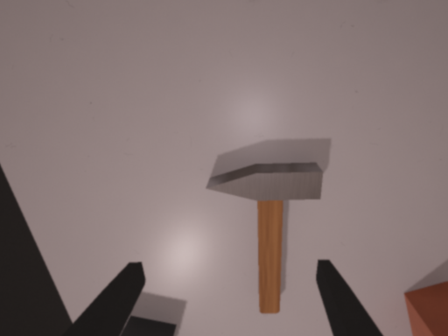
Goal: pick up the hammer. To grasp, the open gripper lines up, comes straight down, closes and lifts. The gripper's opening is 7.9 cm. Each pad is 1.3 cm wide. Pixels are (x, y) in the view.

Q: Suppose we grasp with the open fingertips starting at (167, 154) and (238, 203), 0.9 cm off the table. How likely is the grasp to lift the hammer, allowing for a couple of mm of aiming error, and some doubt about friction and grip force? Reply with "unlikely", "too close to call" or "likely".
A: unlikely
